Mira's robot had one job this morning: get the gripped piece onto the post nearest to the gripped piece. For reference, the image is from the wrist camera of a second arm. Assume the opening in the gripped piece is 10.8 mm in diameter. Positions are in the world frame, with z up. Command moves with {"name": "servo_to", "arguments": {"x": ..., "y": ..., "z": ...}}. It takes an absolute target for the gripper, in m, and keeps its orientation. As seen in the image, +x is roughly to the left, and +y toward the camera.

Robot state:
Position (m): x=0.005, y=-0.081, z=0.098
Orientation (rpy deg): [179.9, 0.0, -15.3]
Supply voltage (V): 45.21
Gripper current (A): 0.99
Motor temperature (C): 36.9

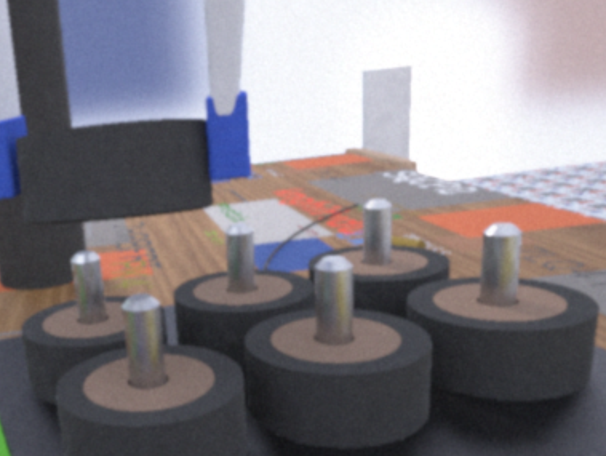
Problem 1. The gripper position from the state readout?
x=0.005, y=-0.081, z=0.098

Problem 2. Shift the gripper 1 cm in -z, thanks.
{"name": "servo_to", "arguments": {"x": 0.005, "y": -0.081, "z": 0.088}}
